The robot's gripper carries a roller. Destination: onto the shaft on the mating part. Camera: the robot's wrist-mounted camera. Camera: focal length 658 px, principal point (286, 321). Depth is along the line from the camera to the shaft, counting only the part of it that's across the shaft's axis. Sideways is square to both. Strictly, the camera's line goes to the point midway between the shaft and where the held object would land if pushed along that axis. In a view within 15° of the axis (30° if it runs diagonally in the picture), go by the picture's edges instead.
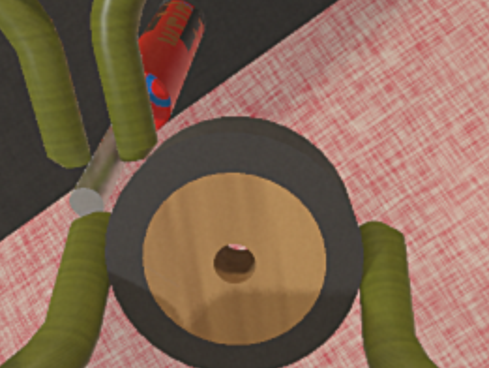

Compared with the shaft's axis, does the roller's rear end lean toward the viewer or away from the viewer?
toward
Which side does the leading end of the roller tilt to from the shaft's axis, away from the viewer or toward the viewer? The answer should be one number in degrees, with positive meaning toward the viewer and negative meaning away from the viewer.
-12
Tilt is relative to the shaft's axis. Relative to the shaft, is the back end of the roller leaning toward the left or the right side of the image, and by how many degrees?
Toward the left side, 4 degrees
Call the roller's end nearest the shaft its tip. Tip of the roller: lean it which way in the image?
Left
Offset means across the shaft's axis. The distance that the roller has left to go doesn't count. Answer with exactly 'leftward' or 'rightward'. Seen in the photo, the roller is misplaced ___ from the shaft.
rightward
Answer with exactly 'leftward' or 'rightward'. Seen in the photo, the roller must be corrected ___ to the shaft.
leftward
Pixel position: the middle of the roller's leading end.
(240, 232)
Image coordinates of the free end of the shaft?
(86, 203)
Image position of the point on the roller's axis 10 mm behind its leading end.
(236, 256)
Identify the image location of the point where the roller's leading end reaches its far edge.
(203, 326)
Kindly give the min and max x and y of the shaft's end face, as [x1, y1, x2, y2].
[69, 187, 103, 218]
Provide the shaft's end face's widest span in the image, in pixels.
36 px
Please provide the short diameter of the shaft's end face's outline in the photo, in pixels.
29 px
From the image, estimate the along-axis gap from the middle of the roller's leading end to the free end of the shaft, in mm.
5.7 mm
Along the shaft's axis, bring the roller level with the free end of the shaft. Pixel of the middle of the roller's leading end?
(243, 213)
